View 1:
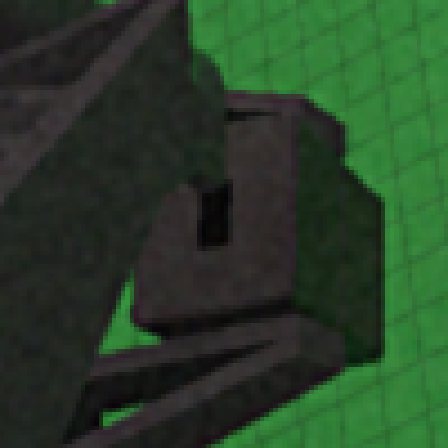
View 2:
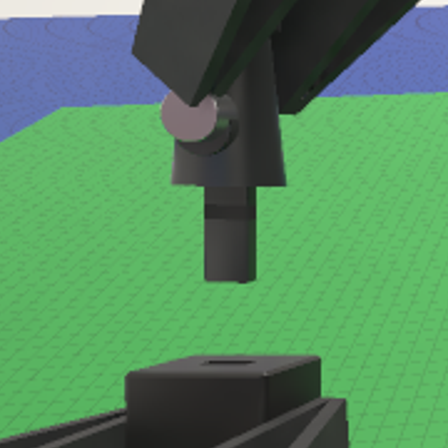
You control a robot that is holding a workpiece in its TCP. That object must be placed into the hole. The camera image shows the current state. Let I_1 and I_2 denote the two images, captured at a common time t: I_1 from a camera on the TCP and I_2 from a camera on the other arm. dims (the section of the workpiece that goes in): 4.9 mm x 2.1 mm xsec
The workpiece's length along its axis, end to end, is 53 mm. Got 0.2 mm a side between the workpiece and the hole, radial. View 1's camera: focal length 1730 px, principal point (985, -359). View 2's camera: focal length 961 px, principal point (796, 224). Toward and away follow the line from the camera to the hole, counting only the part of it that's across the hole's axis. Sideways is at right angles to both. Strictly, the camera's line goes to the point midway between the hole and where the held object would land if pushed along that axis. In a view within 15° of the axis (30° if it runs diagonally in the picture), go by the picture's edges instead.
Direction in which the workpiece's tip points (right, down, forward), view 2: [-0.03, 1.00, 0.06]
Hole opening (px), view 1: (214, 214)
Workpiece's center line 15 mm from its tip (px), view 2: (229, 150)
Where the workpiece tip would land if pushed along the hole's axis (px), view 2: (231, 358)
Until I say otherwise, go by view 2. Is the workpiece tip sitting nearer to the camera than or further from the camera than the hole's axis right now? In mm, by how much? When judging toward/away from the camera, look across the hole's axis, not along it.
3.2 mm further
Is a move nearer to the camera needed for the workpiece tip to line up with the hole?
Yes
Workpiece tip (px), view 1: (213, 159)
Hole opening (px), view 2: (228, 362)
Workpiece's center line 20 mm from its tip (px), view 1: (90, 81)
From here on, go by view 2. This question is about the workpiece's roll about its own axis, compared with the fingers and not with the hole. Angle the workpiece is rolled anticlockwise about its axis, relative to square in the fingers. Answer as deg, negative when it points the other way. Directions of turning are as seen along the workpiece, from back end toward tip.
13
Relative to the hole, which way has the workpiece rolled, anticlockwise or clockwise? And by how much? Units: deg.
2° anticlockwise
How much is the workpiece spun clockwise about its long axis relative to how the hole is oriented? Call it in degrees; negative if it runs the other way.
-2
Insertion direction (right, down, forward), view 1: [-0.01, 0.55, 0.84]
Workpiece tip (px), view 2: (230, 281)
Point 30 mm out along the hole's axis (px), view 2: (224, 93)
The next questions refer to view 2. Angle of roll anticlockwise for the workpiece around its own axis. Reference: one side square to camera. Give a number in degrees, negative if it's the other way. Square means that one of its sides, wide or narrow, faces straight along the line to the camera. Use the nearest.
-28
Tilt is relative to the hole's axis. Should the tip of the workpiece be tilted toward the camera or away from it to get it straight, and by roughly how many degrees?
Toward the camera, 3°
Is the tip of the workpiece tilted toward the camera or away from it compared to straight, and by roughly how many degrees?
Away from the camera, 3°
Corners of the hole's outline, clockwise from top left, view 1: (200, 185), (232, 179), (229, 245), (196, 251)
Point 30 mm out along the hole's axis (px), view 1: (47, 92)
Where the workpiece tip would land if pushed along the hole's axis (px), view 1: (253, 191)
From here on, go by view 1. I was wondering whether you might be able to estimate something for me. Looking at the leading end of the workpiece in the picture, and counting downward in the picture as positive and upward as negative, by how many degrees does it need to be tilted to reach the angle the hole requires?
+2°
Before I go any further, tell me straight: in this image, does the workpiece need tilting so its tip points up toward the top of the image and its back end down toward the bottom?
No
